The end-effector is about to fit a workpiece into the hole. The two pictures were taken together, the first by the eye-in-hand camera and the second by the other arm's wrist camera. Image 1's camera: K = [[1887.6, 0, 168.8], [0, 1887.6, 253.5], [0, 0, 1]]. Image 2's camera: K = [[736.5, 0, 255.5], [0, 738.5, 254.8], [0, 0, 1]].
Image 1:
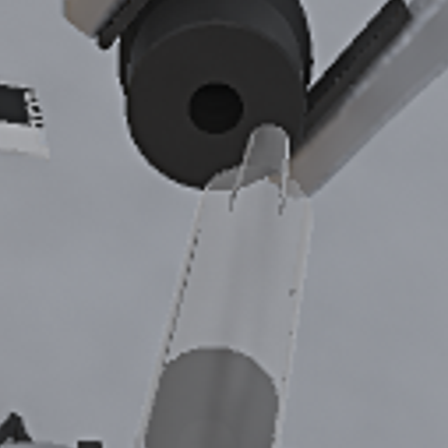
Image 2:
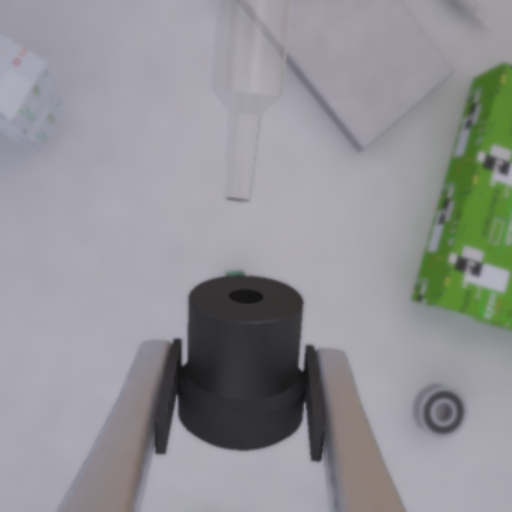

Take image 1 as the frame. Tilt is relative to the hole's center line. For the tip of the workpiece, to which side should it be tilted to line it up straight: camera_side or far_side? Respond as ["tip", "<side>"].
["tip", "far_side"]
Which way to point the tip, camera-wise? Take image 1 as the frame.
Away from the camera.
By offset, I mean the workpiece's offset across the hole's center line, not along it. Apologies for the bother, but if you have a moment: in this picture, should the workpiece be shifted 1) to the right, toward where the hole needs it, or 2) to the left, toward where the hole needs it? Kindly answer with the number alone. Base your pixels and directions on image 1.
2
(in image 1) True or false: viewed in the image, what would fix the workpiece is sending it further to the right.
False
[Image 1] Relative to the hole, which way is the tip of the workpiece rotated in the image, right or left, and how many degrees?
Right, 7 degrees
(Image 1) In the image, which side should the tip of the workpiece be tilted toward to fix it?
Left
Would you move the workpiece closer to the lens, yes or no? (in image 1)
No
